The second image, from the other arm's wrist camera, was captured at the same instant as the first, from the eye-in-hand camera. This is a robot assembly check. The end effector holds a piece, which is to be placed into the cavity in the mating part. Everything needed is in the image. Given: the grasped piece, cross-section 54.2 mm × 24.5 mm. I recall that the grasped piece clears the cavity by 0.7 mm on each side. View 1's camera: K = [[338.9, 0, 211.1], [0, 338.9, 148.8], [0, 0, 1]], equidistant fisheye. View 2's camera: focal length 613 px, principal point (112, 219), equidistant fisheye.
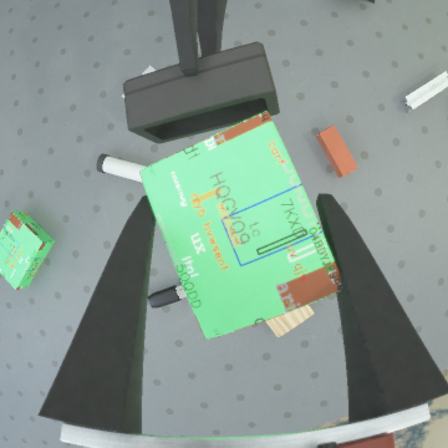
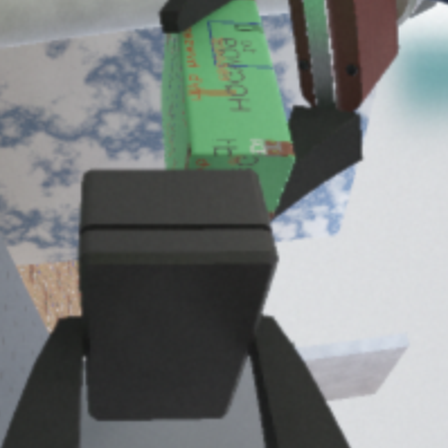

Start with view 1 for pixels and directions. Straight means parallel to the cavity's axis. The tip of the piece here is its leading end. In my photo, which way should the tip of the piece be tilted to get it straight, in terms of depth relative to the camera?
Toward the camera

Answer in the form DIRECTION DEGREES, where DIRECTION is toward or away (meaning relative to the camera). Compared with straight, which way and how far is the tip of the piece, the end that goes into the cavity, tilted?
away 2

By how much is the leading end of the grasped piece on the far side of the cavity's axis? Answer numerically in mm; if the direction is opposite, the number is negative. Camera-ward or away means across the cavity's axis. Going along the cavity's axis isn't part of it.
-17

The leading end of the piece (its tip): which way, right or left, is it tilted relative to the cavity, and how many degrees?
Left, 11°

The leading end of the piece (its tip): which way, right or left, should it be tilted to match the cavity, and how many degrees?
Right, 11°

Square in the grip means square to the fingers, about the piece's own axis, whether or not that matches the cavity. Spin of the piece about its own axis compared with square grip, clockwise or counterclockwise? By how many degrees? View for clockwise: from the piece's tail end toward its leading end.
16 degrees counterclockwise

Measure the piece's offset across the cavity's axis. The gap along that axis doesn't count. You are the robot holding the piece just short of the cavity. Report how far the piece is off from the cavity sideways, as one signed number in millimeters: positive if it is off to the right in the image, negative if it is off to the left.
-2 mm

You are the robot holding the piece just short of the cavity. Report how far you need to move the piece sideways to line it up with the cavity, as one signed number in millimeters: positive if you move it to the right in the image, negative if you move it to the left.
+2 mm

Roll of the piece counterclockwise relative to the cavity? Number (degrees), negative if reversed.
0

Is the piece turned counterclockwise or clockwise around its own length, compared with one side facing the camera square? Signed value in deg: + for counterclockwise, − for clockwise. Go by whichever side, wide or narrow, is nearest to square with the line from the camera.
10

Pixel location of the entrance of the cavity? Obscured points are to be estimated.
(208, 120)

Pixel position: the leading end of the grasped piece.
(208, 147)

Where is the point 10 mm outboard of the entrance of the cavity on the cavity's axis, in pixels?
(212, 141)

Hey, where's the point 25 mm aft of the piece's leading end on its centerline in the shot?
(232, 205)

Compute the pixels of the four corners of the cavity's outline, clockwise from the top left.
(141, 129), (264, 97), (269, 113), (163, 140)

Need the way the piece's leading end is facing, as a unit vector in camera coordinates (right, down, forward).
[-0.37, -0.89, 0.25]

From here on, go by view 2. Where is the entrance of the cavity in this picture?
(162, 272)

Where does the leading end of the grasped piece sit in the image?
(226, 220)

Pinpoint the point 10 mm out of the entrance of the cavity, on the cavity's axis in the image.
(160, 241)

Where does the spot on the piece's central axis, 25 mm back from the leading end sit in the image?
(216, 145)

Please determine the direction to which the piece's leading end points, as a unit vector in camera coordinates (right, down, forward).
[0.00, 0.84, -0.54]

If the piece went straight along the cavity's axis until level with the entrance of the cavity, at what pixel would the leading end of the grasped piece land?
(234, 268)

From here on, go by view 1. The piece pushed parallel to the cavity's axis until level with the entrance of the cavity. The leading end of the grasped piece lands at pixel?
(201, 109)

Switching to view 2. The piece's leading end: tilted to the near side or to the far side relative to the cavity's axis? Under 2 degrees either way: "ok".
far side

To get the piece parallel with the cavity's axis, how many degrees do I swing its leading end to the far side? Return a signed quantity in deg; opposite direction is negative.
-11
